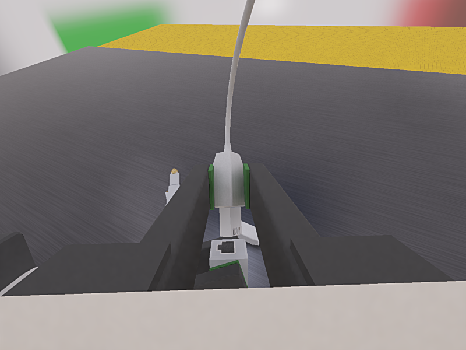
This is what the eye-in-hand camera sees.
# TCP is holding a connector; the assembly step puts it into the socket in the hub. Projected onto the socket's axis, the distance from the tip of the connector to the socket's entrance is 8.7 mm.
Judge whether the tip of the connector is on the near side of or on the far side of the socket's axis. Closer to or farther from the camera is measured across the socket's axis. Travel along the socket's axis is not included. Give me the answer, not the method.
Near side
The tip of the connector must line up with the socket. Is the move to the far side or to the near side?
Far side
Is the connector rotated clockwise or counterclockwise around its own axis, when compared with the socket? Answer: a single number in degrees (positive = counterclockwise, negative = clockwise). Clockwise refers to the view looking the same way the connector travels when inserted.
-31.4
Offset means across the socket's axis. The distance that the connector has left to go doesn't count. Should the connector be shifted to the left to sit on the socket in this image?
Yes
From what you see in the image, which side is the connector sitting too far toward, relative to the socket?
The right
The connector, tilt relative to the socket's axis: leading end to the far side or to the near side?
Near side
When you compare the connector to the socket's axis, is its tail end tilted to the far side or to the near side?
Far side
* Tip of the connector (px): [231, 235]
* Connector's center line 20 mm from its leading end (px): [229, 198]
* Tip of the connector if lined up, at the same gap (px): [227, 232]
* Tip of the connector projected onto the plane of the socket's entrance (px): [231, 250]
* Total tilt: 21.2 degrees
